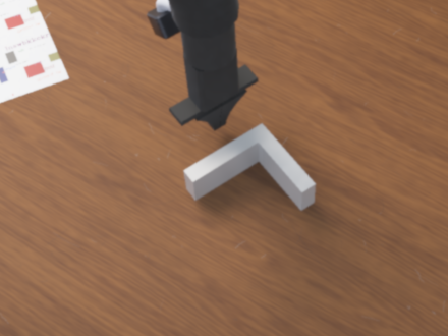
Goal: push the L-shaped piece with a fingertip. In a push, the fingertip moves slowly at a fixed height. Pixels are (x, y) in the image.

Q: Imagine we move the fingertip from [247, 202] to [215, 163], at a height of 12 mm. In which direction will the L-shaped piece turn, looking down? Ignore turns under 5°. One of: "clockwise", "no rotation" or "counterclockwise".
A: clockwise
